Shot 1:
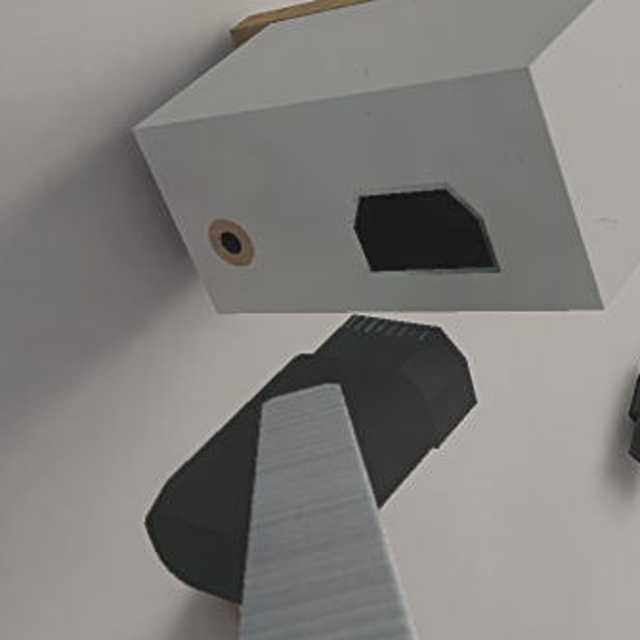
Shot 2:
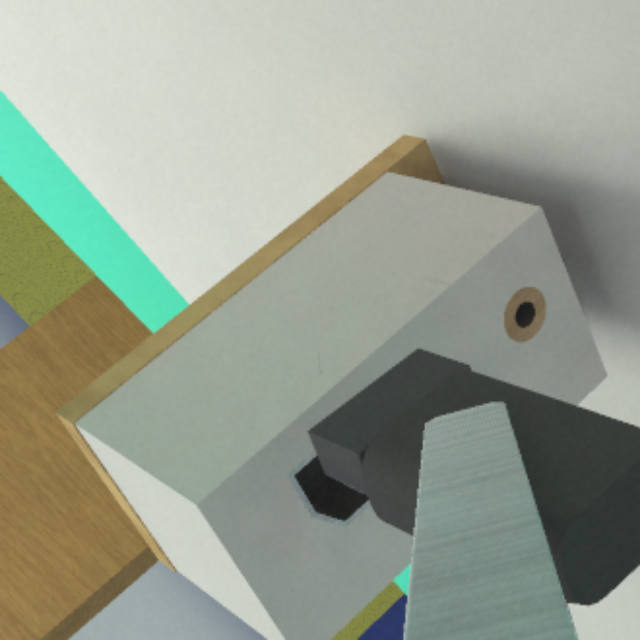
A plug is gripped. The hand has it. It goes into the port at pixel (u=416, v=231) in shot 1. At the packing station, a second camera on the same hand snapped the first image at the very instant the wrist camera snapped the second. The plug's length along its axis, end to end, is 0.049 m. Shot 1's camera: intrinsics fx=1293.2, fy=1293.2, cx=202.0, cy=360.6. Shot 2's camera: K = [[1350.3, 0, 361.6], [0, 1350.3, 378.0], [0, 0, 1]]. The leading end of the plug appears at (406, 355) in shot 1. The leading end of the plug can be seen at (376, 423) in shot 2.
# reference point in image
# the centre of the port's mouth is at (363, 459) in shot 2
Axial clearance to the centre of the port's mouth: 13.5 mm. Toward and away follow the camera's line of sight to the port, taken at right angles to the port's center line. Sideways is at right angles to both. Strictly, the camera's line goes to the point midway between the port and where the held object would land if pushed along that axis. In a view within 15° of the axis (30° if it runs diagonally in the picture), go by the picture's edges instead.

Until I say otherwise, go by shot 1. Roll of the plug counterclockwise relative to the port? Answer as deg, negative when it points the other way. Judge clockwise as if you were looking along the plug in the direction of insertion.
-7
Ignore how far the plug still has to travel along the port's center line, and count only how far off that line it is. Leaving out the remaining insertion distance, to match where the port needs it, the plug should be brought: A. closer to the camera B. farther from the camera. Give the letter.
A
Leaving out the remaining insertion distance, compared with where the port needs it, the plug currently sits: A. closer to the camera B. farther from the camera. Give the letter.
B
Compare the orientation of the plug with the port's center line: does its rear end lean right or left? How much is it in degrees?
left, 2°
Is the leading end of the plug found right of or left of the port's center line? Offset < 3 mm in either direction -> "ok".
right
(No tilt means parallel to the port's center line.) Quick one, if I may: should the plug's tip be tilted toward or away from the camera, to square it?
Away
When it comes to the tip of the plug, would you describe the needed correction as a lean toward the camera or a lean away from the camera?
Away
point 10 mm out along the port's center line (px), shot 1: (383, 265)
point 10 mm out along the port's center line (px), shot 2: (400, 478)
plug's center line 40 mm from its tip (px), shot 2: (572, 504)
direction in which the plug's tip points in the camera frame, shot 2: [-0.62, -0.23, 0.75]
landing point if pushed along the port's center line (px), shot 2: (325, 399)
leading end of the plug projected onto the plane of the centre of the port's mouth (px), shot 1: (447, 306)
